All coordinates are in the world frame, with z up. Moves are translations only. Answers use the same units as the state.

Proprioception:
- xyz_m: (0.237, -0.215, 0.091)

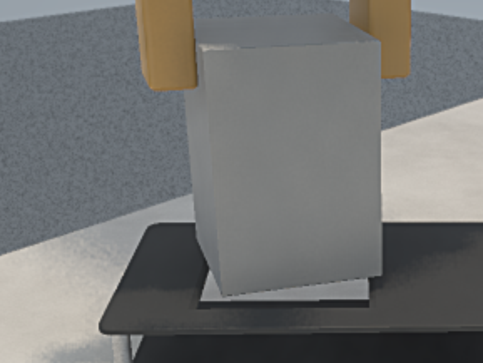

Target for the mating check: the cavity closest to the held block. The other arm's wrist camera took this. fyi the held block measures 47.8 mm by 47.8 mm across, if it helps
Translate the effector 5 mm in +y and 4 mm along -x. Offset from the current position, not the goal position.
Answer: (-0.004, 0.005, 0.000)
